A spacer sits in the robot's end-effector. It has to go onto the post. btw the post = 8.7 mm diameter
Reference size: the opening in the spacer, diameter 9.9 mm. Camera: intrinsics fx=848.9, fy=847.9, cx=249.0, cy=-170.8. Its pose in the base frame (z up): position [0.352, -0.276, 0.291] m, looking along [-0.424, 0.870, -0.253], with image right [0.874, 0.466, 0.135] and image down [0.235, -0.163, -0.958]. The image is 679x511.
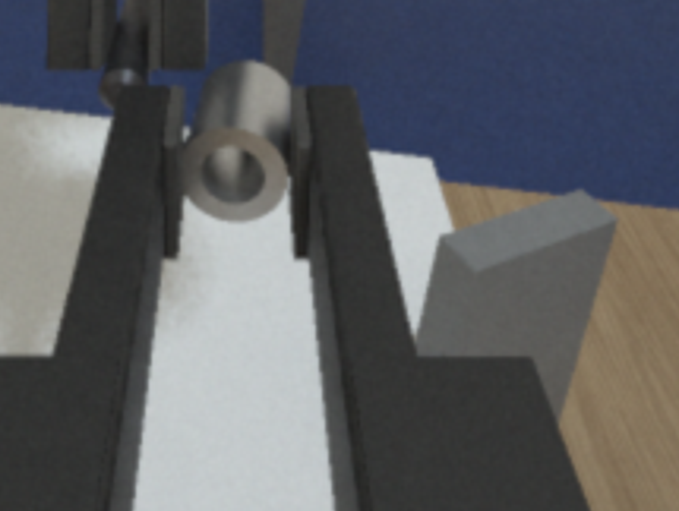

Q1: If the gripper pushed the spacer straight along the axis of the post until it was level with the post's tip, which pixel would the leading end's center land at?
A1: [246, 85]

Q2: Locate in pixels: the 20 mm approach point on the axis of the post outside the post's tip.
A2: [103, 168]

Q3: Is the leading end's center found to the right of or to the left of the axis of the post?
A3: Right

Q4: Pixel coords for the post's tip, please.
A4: [121, 95]

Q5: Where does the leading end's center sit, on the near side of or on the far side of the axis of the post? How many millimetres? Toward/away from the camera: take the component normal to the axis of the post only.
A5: 4.8 mm to the near side

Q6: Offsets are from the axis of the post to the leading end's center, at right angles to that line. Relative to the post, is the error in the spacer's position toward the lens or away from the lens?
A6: Toward the lens

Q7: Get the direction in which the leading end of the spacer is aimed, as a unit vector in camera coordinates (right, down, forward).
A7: [0.11, -0.26, 0.96]

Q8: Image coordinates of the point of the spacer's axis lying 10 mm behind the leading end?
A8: [239, 138]

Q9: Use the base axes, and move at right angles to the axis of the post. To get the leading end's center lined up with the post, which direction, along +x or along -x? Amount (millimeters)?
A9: 19.2 mm -x

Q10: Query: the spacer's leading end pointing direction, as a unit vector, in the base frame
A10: [-0.37, 0.93, 0.02]

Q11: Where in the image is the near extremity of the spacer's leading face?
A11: [252, 60]

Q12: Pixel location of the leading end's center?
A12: [246, 103]

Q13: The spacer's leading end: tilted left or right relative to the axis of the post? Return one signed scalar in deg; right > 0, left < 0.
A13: +7

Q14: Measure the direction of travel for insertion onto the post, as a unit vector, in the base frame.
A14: [-0.48, 0.88, 0.00]

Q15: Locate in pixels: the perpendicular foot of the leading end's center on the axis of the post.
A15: [116, 114]

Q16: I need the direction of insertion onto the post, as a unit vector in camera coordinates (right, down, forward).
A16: [-0.01, -0.26, 0.97]

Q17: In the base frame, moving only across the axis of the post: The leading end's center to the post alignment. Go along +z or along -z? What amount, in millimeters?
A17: 5.1 mm -z

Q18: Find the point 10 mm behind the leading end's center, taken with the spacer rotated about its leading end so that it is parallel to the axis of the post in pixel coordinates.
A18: [247, 138]

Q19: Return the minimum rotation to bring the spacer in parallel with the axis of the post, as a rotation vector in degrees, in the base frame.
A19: [-1, -1, 7]
